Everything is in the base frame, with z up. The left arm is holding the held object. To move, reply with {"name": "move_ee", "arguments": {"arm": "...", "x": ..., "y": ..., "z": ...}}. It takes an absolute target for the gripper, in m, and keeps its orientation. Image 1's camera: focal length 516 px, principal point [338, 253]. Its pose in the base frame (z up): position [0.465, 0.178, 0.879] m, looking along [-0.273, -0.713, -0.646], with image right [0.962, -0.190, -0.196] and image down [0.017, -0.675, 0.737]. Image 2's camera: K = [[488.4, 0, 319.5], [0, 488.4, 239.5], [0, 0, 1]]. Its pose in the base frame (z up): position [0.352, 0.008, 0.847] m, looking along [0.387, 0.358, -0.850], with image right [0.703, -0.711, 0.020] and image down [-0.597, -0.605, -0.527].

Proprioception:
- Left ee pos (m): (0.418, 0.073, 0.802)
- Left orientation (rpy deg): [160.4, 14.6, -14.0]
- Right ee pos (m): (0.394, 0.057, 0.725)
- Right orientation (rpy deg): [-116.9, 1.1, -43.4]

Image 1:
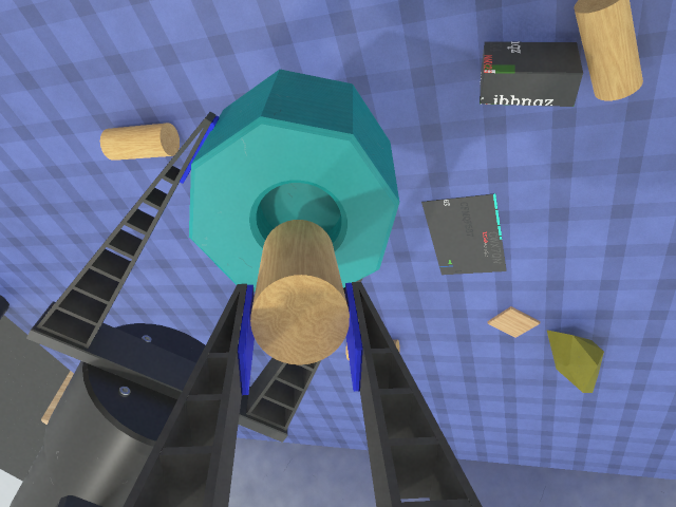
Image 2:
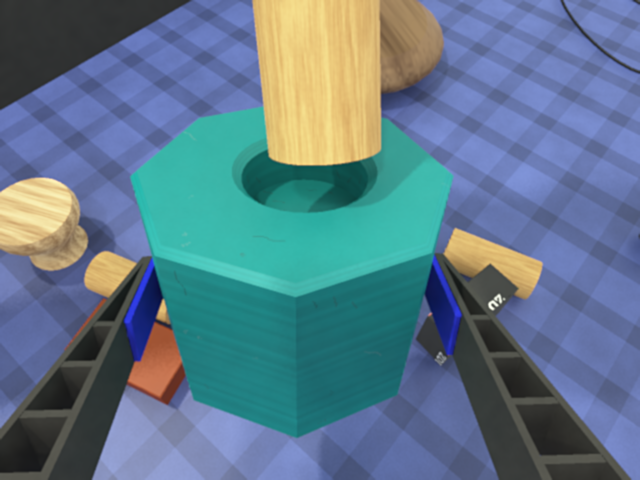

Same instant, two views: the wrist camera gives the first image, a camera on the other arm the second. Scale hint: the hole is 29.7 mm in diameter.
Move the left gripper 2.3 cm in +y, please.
{"name": "move_ee", "arguments": {"arm": "left", "x": 0.418, "y": 0.096, "z": 0.802}}

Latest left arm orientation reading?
[160.4, 14.6, -14.0]
